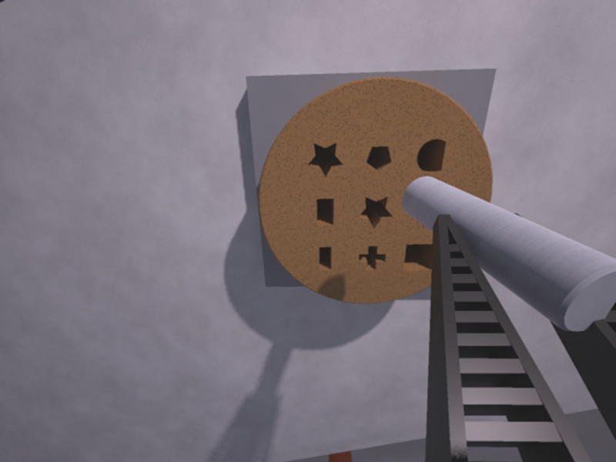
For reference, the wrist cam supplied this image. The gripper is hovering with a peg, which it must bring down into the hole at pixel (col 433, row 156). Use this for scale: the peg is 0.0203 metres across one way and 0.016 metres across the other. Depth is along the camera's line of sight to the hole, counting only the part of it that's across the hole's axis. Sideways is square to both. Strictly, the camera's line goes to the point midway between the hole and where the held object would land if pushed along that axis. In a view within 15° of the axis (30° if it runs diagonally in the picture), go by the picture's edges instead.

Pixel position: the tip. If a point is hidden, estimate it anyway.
(420, 196)
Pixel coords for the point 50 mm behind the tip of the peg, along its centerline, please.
(505, 246)
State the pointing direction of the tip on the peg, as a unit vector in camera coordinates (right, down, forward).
[-0.18, -0.44, 0.88]
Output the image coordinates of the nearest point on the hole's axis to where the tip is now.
(472, 165)
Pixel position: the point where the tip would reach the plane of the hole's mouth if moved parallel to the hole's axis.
(395, 180)
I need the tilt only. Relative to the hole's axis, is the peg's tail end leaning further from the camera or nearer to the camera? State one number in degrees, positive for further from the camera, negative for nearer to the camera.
+13
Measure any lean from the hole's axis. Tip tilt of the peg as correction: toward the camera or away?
As correction, the tip should be tilted 13° away from the camera.
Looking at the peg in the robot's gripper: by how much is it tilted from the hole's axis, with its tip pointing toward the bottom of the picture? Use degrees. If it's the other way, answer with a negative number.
-1
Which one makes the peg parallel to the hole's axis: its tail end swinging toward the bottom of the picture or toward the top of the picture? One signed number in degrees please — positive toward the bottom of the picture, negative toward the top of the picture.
-1
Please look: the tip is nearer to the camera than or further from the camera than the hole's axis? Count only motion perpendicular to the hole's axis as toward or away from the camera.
nearer
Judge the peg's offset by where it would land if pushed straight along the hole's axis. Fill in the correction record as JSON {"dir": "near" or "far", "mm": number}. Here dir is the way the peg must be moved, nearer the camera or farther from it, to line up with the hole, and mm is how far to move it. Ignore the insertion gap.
{"dir": "far", "mm": 15}
